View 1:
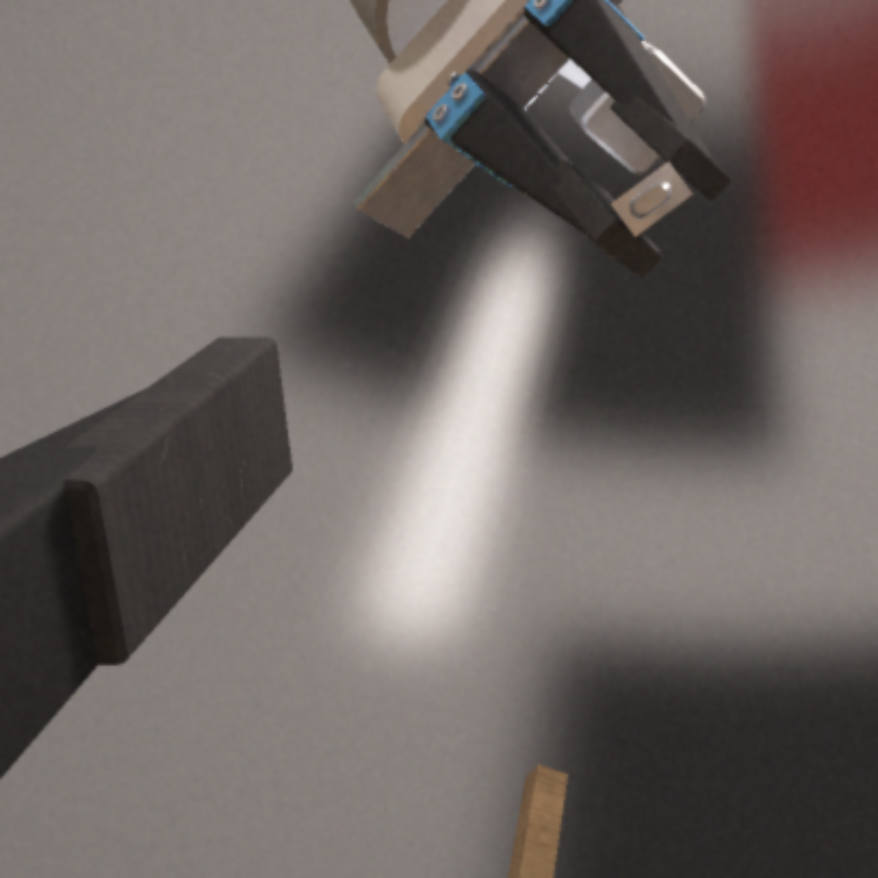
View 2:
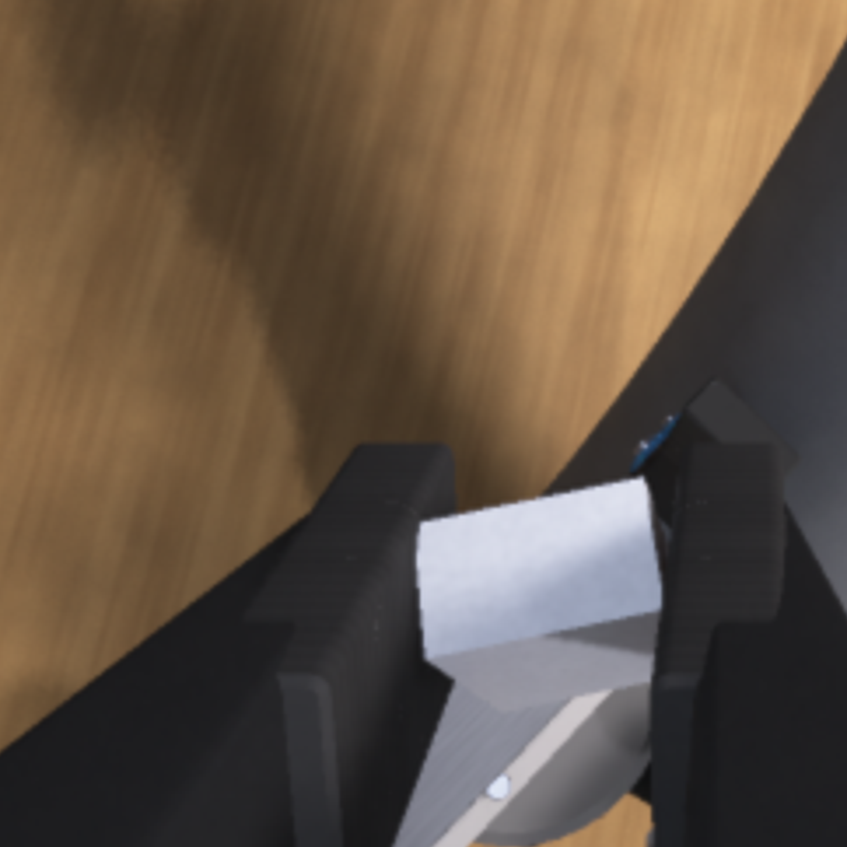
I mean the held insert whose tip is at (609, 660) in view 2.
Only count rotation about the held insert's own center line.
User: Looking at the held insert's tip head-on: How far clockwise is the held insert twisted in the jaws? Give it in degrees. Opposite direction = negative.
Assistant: +11

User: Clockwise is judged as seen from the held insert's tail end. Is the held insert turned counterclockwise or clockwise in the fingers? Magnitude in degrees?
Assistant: Counterclockwise, 11°

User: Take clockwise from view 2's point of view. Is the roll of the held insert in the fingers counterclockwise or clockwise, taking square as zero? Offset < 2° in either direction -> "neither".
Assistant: Counterclockwise

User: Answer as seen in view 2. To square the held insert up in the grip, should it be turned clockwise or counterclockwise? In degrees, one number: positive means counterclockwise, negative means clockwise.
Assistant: -11
